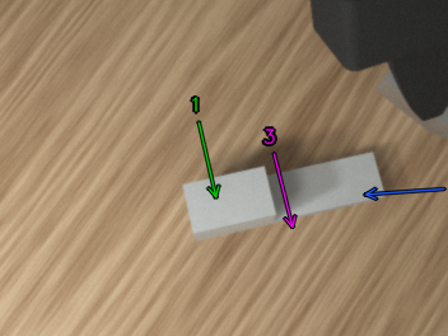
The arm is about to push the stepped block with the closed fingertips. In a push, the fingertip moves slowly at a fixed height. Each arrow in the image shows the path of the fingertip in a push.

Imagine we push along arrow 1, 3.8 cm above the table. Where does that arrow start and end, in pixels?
From [198, 122] to [215, 196]

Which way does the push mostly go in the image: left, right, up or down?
down

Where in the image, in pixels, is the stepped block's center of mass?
[257, 200]

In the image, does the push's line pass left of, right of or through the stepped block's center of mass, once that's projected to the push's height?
Left of it

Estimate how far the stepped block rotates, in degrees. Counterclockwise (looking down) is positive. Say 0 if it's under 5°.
9
